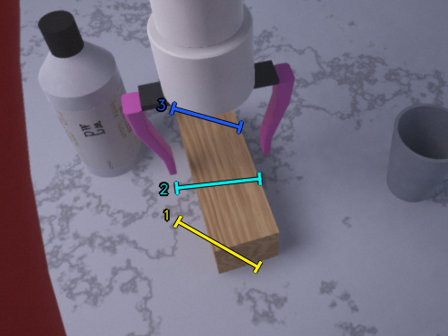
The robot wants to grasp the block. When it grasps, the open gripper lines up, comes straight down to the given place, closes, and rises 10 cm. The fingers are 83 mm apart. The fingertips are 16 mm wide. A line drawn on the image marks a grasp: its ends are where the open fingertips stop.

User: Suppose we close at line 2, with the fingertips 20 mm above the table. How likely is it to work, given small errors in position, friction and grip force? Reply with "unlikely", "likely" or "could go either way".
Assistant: likely
